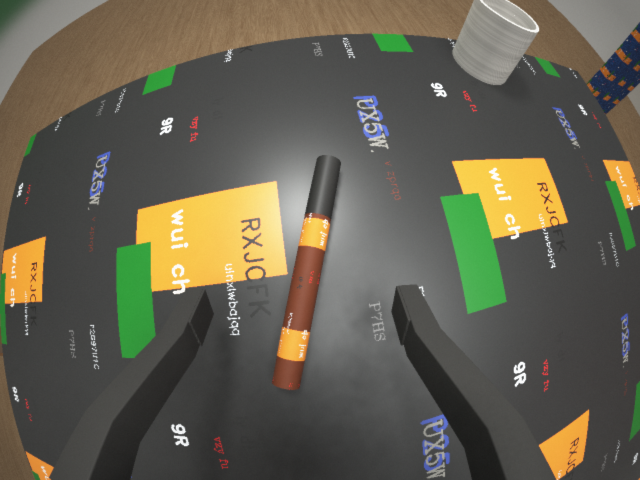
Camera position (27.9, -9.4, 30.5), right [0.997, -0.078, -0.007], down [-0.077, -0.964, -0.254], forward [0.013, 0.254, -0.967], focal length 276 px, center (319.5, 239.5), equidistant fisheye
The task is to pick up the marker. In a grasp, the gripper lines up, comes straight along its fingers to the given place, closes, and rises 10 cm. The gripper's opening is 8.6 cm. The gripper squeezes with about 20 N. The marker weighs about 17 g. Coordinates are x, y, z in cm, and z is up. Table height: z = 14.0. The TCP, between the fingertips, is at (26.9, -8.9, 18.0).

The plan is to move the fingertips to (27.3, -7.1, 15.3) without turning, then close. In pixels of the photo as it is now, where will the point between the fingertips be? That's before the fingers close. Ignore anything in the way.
(307, 271)

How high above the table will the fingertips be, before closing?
1.3 cm

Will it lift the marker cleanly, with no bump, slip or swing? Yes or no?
Yes

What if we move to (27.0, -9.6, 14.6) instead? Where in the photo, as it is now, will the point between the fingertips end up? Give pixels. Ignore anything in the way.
(307, 316)

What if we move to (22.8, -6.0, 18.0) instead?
(213, 247)

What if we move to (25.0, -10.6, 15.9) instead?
(270, 336)
